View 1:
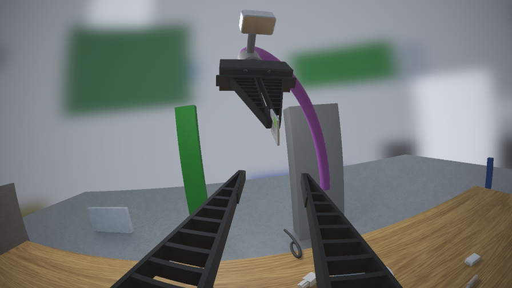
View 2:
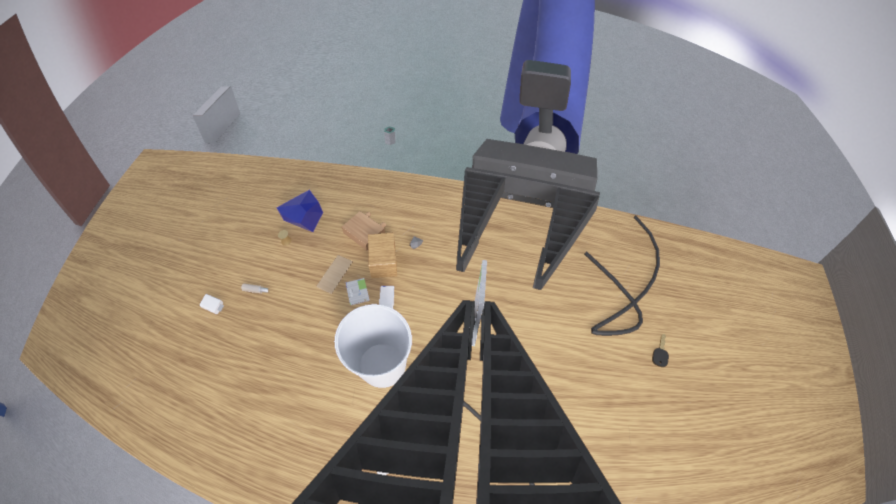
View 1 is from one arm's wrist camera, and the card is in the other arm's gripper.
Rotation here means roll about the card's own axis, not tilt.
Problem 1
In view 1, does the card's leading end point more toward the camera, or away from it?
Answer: Toward
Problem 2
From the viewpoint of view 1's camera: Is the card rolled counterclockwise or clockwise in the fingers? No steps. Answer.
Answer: Counterclockwise
